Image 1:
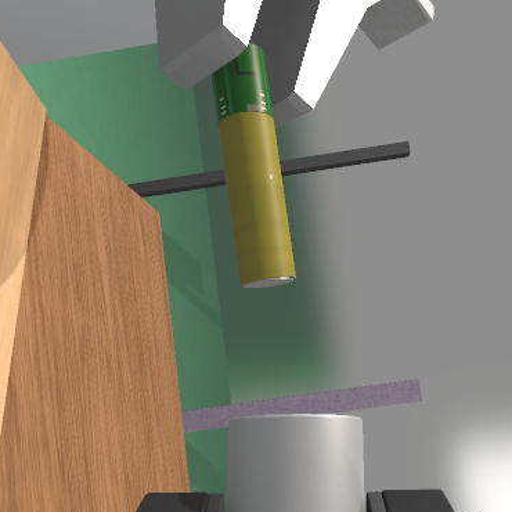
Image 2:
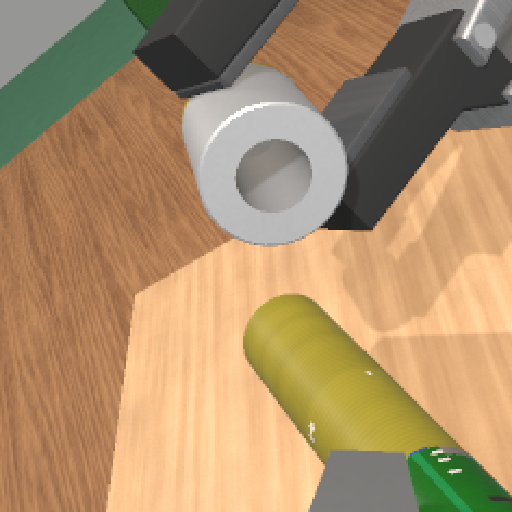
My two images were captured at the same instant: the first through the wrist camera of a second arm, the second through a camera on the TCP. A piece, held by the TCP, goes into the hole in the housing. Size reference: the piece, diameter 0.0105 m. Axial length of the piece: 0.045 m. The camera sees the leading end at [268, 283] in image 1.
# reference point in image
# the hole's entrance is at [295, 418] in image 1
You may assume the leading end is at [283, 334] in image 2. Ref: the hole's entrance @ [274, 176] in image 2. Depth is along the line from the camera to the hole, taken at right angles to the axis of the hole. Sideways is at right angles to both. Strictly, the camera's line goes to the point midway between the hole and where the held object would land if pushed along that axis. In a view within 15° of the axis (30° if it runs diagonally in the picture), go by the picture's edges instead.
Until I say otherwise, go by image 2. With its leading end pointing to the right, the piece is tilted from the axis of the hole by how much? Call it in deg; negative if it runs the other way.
-12
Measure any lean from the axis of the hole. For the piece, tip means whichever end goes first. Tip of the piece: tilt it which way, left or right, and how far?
12° to the right
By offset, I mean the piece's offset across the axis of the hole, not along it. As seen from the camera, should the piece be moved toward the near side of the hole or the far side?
near
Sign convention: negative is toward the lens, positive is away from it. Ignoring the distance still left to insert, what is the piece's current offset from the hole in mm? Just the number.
8
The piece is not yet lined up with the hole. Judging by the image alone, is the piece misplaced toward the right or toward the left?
Toward the left
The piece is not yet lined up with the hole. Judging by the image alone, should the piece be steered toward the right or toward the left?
Toward the right
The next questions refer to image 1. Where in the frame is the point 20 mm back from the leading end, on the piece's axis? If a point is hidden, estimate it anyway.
[253, 178]
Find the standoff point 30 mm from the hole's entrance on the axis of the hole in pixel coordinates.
[295, 244]
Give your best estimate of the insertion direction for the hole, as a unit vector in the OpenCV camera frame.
[0.01, 0.98, -0.21]
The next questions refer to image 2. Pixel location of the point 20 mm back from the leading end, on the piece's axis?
[366, 429]
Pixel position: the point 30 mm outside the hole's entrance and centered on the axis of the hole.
[323, 265]
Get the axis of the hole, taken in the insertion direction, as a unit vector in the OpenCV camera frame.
[-0.11, -0.24, 0.96]
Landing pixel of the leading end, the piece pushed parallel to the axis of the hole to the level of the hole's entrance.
[249, 245]
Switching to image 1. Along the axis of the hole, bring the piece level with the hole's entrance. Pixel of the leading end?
[267, 422]
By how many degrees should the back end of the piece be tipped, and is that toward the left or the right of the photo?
8°, toward the right.
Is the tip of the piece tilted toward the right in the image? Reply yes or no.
yes
